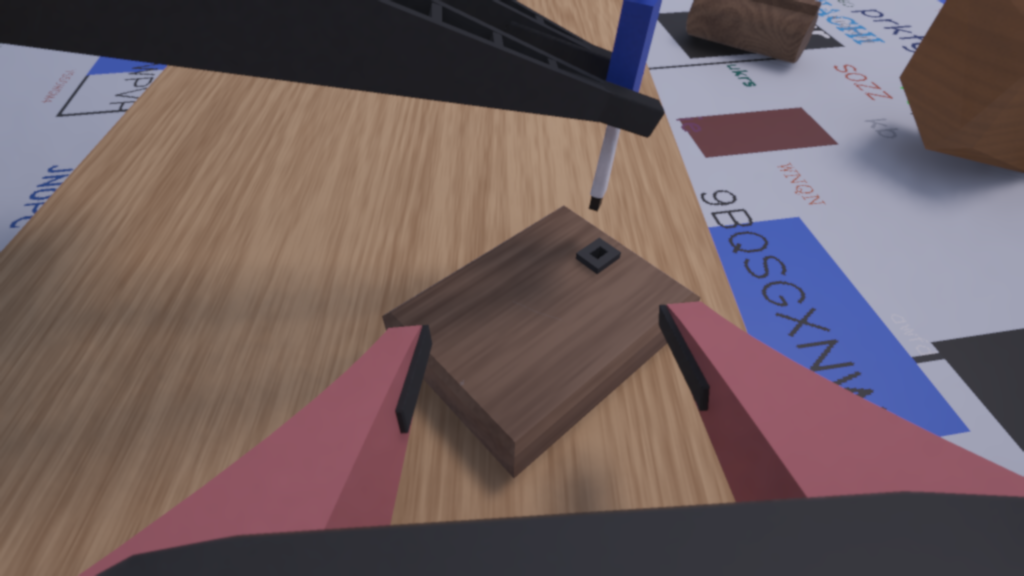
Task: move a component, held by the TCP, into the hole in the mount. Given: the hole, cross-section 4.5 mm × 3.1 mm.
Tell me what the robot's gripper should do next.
Swing the component's rear end 3.7° to the left and 4.7° nearer to the camera, pivoting on its leading end. Twist it 25.8° clockwise, as seen from its rear end. Shift the component 3.2 mm to the right and 8.4 mm nearer to the camera. Then slide it straight in.
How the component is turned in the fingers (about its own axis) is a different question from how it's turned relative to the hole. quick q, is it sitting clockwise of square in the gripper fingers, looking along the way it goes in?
yes
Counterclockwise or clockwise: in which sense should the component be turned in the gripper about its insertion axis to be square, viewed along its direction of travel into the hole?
Counterclockwise
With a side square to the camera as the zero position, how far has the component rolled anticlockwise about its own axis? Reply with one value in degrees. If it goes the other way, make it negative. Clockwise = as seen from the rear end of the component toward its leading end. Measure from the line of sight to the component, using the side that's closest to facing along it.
-8.2
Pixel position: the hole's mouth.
(598, 252)
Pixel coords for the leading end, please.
(594, 206)
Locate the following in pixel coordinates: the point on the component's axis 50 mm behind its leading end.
(638, 20)
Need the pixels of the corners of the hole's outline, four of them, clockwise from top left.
(589, 253), (600, 246), (608, 251), (597, 259)
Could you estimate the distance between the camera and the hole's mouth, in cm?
15.6 cm
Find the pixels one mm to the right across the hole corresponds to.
3.5
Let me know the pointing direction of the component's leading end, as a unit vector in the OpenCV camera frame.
[-0.08, 0.71, 0.70]
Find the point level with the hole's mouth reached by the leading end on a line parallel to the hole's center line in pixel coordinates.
(591, 231)
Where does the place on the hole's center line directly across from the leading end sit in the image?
(603, 227)
